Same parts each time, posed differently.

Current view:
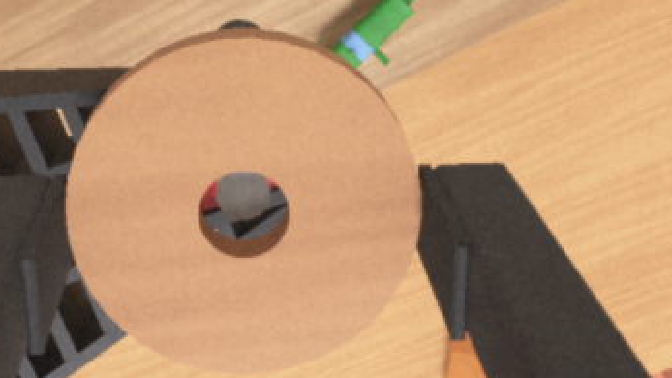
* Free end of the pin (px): (243, 194)
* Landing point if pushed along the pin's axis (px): (243, 194)
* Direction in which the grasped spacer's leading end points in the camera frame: [-0.02, -0.38, 0.92]
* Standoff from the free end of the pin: 1.6 mm

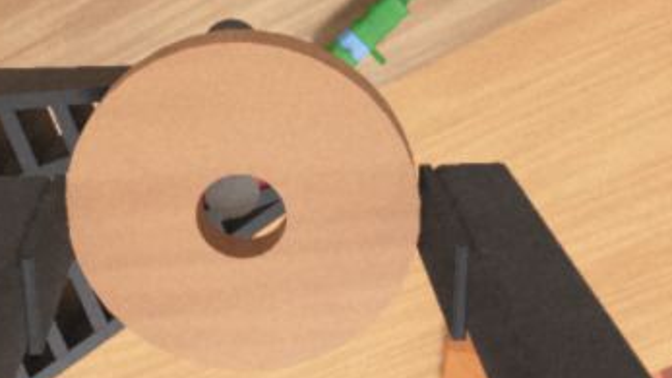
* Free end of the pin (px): (232, 192)
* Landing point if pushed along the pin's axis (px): (245, 191)
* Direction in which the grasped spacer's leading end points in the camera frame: [0.08, -0.43, 0.90]
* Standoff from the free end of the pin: 2.4 mm

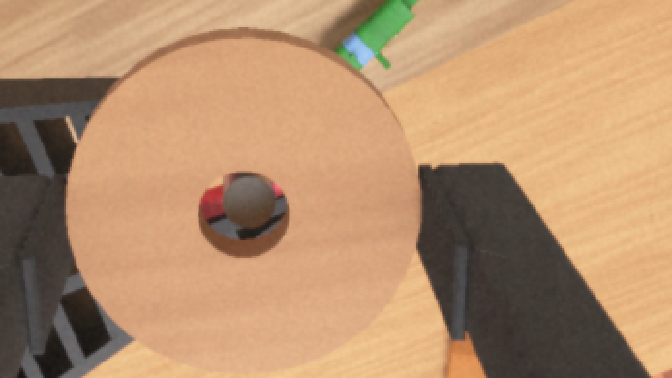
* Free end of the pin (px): (249, 202)
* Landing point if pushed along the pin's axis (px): (243, 188)
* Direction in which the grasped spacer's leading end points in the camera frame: [-0.01, -0.38, 0.92]
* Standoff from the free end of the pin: 3.7 mm

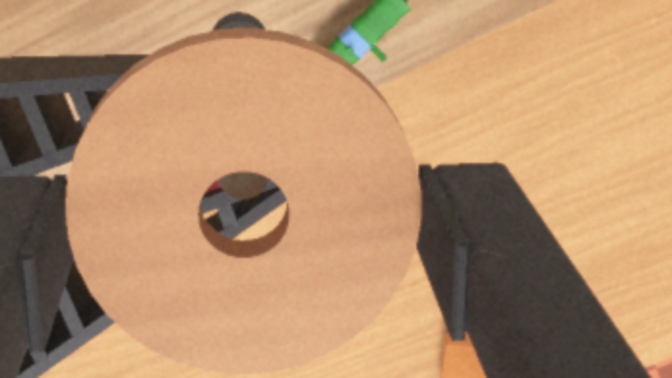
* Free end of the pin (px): (243, 174)
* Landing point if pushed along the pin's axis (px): (242, 173)
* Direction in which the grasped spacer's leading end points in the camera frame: [-0.02, -0.38, 0.92]
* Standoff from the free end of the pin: 10.0 mm

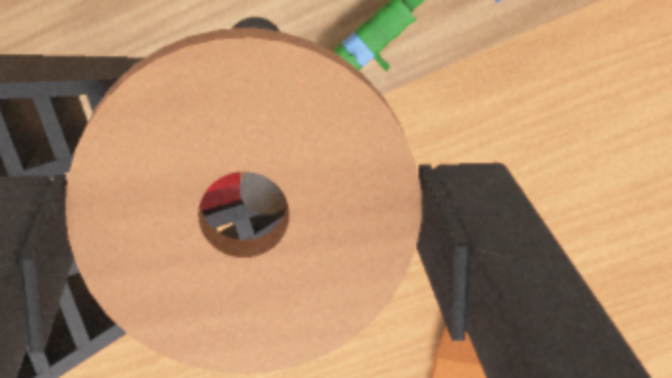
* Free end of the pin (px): (267, 188)
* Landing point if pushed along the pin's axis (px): (243, 191)
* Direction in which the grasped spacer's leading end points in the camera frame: [-0.01, -0.38, 0.92]
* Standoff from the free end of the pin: 2.5 mm

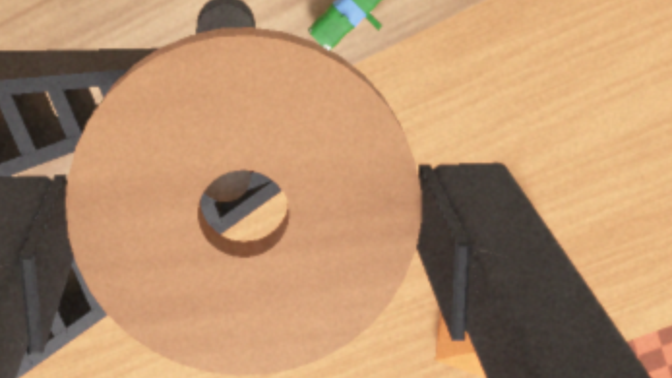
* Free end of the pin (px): (224, 176)
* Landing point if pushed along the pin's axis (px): (243, 179)
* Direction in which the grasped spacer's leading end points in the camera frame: [0.01, -0.35, 0.94]
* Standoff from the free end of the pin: 6.8 mm

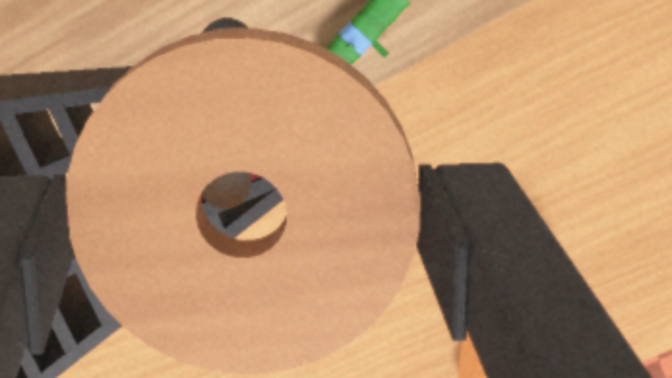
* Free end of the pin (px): (225, 184)
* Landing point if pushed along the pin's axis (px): (244, 176)
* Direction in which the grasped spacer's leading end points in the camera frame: [0.08, -0.38, 0.92]
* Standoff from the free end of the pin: 8.5 mm

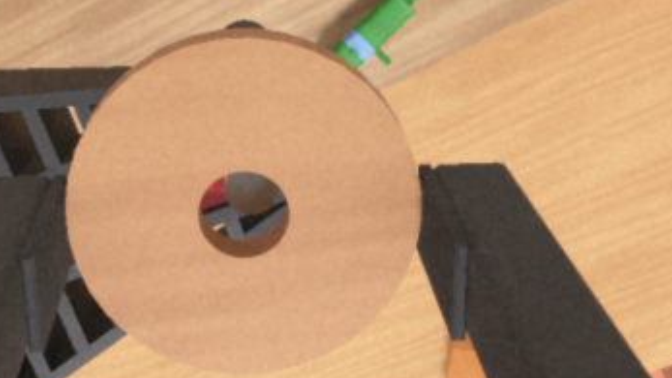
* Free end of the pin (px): (251, 189)
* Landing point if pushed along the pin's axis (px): (243, 182)
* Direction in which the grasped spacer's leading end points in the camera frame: [-0.01, -0.38, 0.92]
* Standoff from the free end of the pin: 6.1 mm
